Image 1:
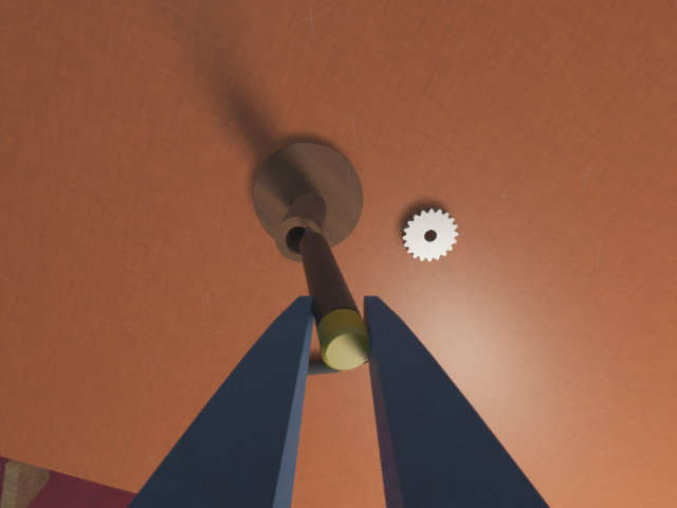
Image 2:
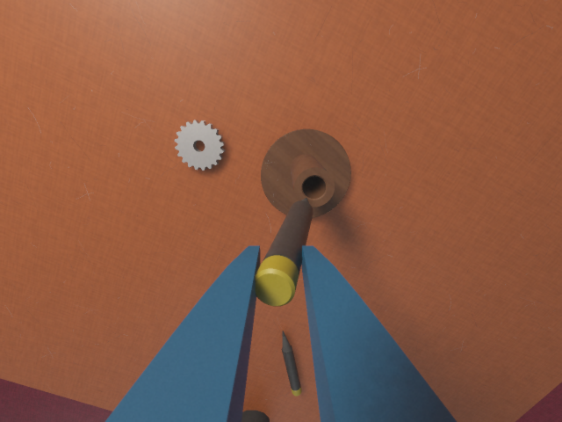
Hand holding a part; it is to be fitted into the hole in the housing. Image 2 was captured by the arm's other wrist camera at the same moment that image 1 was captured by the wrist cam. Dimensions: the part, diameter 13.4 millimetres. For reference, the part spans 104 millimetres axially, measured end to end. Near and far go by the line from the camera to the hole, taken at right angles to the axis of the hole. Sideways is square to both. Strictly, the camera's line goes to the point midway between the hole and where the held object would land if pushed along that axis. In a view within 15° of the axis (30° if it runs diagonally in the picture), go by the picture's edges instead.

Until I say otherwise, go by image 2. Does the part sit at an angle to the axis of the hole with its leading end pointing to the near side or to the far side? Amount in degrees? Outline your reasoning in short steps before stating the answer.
Leading end at [306, 198]
50 mm back along its center line: [296, 225]
If it were straight, that would be at [316, 227]
The difference has a component of 8.7 px to the near side
At about 1.86 px/mm, that's 8.7 / 1.86 = 4.7 mm
Its back end leans asin(4.7 / 50) = 5° that way, so its leading end points to the far side
So: Far side, 5°
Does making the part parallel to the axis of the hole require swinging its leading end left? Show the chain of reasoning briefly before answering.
Leading end at [306, 198]
50 mm back along its center line: [296, 225]
If it were straight, that would be at [316, 227]
The difference has a component of 17.0 px left
At about 2.02 px/mm, that's 17.0 / 2.02 = 8.4 mm
Its back end leans asin(8.4 / 50) = 10° that way, so its leading end points right
So: Yes
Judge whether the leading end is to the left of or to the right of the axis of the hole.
Left
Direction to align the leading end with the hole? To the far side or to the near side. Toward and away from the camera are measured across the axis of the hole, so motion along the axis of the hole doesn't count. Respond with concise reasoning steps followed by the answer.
Image 2: leading end at [306, 198], hole at [314, 187]
Image 1: leading end at [307, 227], hole at [298, 240]
Let g be the gap along the axis, d the offset away from image 2's camera, and s the offset to the right in image 2
s ≈ -7.8 mm
In image 2 it looks 4.1 mm out along the axis: 0.28 g + 0.96 d + 0.08 s = 4.1
In image 1 it looks -8.3 mm out along the axis: 0.35 g - 0.66 d + 0.67 s = -8.3
Solving: g = 0.3 mm, d = 4.8 mm
So: Near side
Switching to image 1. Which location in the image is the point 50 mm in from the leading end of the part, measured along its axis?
[319, 264]
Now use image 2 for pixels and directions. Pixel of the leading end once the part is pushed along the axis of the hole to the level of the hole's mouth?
[306, 198]
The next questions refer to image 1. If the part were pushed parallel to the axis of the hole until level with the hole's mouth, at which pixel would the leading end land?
[307, 227]
